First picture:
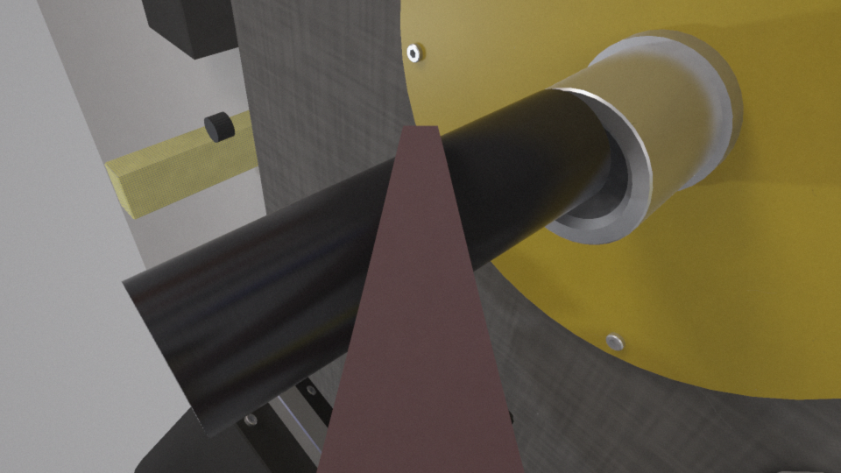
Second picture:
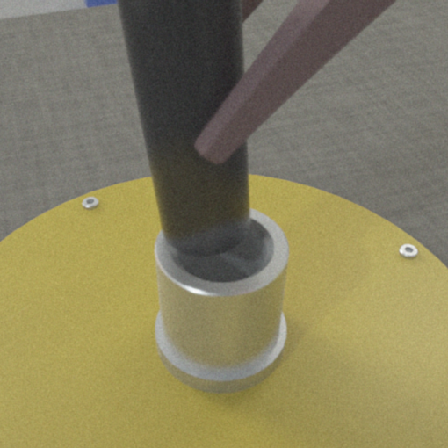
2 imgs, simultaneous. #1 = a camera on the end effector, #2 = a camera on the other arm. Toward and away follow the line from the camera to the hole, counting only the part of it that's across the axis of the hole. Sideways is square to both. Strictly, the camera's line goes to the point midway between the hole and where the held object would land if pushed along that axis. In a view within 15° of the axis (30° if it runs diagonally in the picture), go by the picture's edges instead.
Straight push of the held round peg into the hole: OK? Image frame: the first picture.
Not yet. Tilt the held round peg's back end 3° down in the image and 5° towards the camera, pivoting on its tip. Move the held round peg 5.3 mm down in the image and 4.0 mm away from the camera. Then guide it straight in.
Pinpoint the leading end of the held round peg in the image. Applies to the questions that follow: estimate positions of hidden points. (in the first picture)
[559, 147]
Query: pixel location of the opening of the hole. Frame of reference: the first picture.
[569, 171]
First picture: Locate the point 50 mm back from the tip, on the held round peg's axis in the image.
[353, 258]
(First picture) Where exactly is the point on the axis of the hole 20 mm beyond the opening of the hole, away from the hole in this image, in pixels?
[511, 211]
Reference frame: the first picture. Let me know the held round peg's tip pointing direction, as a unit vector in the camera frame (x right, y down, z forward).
[0.77, -0.43, 0.47]
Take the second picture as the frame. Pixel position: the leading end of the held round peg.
[206, 223]
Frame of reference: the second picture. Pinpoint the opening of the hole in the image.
[221, 245]
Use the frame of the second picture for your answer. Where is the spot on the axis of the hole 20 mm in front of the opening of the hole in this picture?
[222, 184]
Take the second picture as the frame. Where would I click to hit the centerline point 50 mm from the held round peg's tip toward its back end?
[185, 51]
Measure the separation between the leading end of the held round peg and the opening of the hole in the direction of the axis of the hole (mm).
3.2 mm
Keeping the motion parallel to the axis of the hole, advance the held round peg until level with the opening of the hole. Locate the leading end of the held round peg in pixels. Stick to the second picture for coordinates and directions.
[206, 231]
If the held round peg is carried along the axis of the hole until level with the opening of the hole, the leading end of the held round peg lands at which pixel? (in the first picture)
[568, 141]
